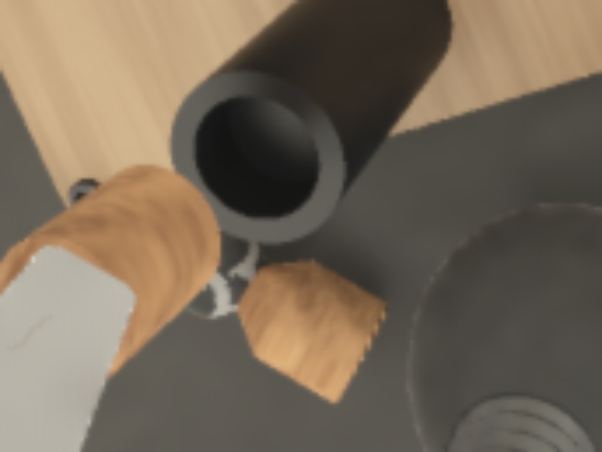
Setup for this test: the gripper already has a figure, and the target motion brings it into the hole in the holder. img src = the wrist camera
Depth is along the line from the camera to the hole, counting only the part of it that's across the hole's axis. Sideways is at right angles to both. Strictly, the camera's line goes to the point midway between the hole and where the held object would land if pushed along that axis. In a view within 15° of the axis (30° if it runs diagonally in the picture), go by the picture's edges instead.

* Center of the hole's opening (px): (256, 158)
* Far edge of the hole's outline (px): (217, 199)
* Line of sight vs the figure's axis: 47°
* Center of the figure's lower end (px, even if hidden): (160, 230)

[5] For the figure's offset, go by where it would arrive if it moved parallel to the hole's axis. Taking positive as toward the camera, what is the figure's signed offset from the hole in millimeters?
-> -3.0 mm
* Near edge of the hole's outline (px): (296, 115)
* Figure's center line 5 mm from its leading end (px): (129, 255)
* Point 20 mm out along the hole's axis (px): (164, 258)
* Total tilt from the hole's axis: 6°
